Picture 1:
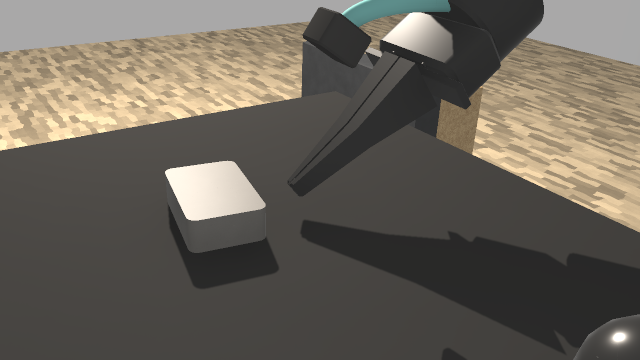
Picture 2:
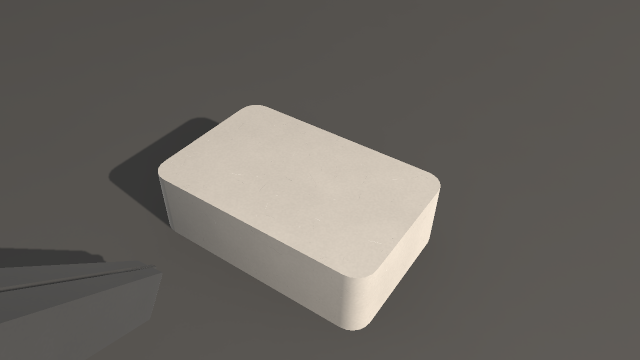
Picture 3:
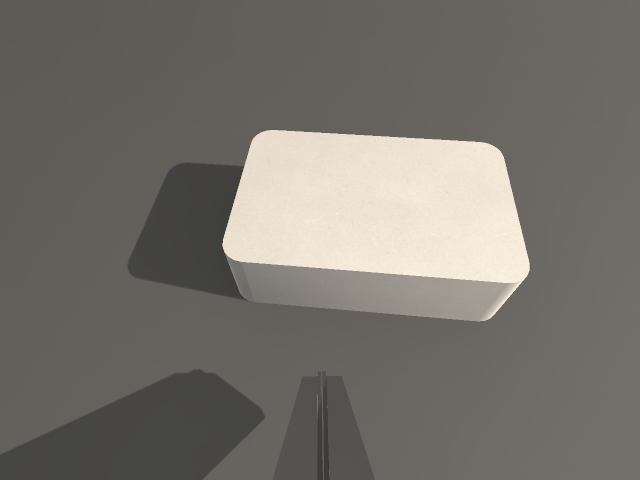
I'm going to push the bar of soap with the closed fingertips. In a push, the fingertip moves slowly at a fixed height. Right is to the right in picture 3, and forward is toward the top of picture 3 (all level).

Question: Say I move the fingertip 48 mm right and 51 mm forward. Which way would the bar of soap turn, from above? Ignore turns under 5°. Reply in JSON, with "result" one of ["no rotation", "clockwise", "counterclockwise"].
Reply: {"result": "counterclockwise"}

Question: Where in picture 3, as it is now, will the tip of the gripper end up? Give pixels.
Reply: [481, 218]

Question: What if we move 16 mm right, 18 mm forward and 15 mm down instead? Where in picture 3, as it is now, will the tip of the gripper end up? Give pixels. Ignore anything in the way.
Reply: [378, 343]

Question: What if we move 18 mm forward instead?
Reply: [322, 321]

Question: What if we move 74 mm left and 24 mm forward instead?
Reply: [38, 299]

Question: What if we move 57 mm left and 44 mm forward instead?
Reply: [125, 237]

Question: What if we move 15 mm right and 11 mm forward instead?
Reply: [382, 347]
